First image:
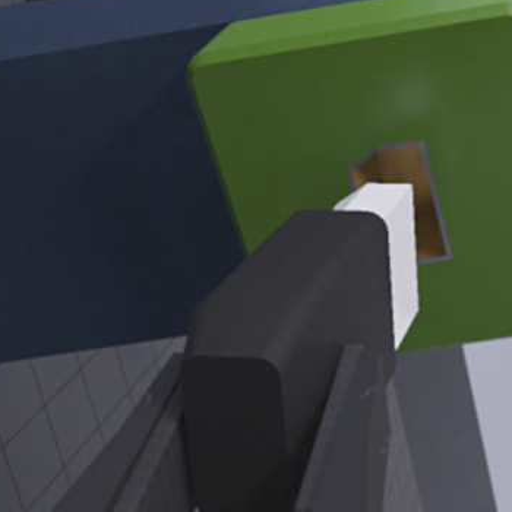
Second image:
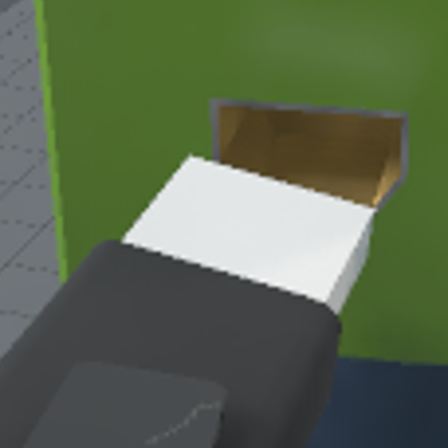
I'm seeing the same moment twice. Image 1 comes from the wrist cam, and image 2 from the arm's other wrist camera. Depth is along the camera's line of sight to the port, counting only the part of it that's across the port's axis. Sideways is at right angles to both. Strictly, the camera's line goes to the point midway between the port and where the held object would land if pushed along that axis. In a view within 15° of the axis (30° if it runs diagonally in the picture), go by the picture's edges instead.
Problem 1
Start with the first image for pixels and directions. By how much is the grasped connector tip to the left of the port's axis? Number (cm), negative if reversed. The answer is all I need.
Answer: +0.1

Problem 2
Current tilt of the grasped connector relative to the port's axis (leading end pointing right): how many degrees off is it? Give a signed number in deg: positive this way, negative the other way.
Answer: +8

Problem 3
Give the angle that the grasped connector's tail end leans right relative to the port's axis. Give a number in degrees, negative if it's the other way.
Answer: -8

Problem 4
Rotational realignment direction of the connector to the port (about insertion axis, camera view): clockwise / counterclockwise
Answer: counterclockwise

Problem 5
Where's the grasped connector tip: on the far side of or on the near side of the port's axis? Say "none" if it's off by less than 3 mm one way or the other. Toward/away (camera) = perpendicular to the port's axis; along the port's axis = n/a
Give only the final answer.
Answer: none

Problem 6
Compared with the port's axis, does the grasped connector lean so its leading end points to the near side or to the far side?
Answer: Far side

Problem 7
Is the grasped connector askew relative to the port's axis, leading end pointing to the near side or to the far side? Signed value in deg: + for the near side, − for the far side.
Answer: -5
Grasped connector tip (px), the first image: (379, 246)
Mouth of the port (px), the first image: (398, 206)
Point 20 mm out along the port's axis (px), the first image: (374, 275)
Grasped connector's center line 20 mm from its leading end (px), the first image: (332, 309)
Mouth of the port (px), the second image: (310, 158)
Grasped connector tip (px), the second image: (276, 224)
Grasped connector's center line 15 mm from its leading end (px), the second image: (217, 316)
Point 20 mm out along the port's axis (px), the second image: (269, 256)
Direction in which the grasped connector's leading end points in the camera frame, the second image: [0.20, -0.45, 0.87]
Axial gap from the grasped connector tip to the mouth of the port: 1.3 cm
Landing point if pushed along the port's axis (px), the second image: (303, 161)
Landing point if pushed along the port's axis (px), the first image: (394, 203)

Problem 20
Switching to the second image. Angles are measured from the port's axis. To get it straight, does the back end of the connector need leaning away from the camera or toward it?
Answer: Toward the camera

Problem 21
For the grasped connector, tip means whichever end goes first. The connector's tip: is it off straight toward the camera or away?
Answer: Toward, by 7°.

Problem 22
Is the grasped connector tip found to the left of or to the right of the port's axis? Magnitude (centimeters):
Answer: 0.1 cm left

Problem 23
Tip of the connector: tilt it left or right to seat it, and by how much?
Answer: Left by 6°

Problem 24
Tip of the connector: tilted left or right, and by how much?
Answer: Right by 6°
